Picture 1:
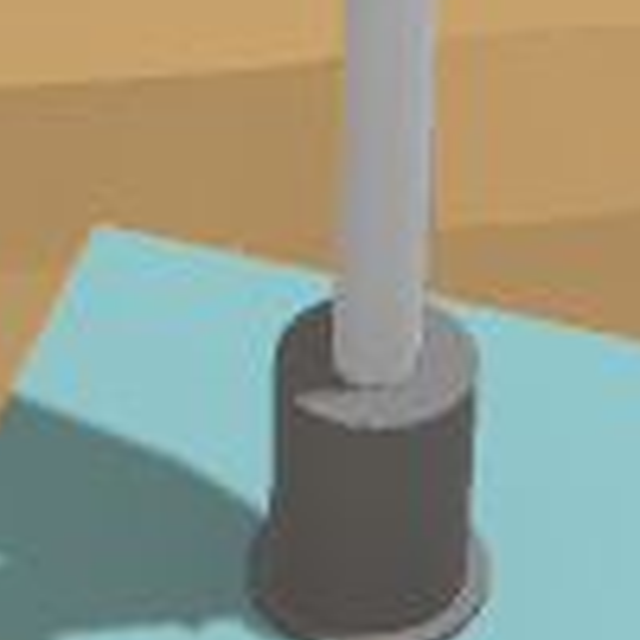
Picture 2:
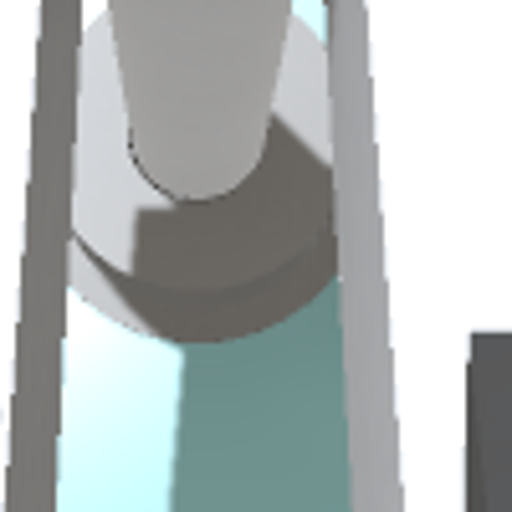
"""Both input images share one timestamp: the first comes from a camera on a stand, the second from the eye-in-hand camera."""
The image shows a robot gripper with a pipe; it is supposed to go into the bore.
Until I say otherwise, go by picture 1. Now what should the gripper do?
It's lined up and straight, so push it straight in.
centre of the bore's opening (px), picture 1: [376, 359]
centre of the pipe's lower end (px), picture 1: [376, 358]
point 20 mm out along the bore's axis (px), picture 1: [383, 173]
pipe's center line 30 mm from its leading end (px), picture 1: [386, 76]
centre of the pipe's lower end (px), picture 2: [198, 131]
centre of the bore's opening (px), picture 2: [196, 132]
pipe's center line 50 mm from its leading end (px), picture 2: [199, 33]
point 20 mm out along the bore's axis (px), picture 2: [195, 98]
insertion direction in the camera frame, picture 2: [0.01, 0.18, 0.98]
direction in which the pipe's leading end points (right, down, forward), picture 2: [0.01, 0.18, 0.98]
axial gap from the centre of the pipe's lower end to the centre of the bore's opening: 0 mm
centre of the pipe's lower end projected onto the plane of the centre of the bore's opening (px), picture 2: [198, 131]
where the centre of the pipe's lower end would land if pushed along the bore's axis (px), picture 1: [376, 359]
